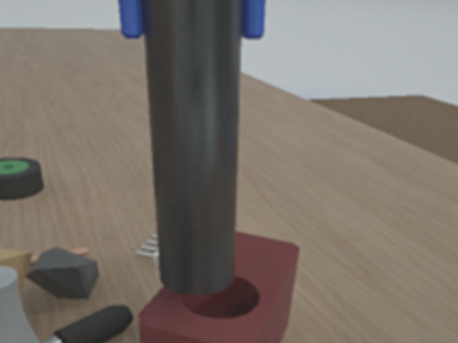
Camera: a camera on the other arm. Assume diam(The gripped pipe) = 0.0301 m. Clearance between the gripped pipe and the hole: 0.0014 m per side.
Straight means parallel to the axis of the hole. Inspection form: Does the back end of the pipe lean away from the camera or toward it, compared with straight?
The back end leans 2.7° away from the camera.

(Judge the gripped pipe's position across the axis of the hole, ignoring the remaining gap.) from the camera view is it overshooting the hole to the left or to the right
to the left

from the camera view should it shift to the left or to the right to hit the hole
to the right

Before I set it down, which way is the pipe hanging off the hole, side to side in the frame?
Left

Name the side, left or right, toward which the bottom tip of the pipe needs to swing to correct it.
left

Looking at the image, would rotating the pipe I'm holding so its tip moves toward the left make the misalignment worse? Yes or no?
No

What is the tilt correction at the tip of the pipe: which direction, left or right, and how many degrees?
Left, 1.7°
